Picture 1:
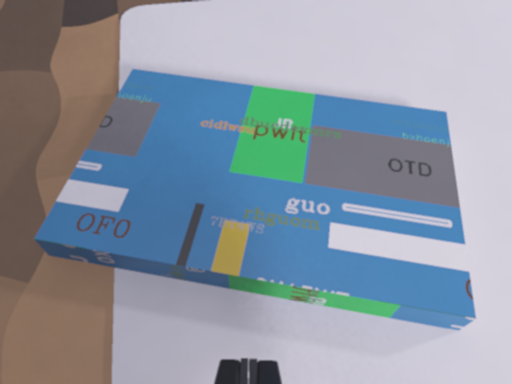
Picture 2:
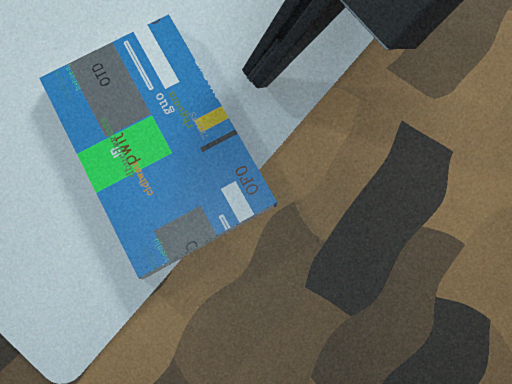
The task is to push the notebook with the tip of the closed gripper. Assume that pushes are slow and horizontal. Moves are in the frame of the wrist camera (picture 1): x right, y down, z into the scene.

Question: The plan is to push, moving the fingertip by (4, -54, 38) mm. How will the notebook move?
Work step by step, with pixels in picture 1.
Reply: The push goes from (248, 376) to (260, 193).
In picture 1, it goes mostly up.
The center of mass is at (266, 176).
The push's line passes through the center of mass.
Pushing up, through the center of mass, slides it with almost no turn.
Answer: It slides along with almost no turn.

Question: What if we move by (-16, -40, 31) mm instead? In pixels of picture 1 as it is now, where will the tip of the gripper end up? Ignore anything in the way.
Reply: (205, 230)
